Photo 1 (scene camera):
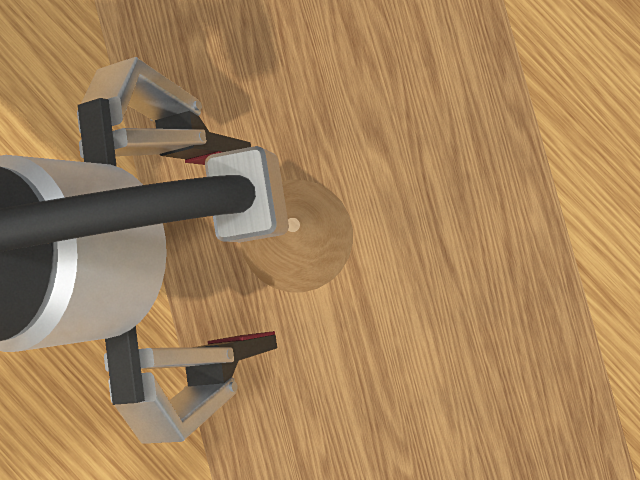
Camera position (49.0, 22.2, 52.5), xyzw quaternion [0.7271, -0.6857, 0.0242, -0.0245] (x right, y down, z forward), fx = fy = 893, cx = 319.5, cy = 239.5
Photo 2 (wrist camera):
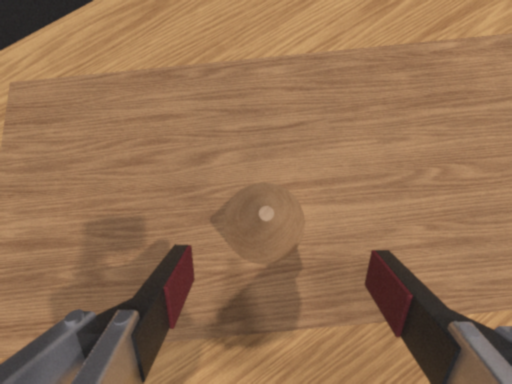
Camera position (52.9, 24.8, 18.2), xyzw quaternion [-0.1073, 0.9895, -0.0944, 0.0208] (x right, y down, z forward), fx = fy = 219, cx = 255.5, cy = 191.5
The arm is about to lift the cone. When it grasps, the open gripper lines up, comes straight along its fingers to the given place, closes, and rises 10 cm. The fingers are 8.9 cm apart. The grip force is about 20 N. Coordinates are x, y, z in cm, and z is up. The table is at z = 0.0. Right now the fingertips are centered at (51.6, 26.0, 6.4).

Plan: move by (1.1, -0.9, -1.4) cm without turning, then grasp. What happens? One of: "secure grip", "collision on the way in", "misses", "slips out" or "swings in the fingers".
slips out

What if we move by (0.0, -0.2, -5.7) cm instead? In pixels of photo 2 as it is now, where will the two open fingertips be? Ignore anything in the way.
(216, 250) and (332, 254)

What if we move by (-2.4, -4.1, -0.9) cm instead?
(256, 198) and (411, 201)
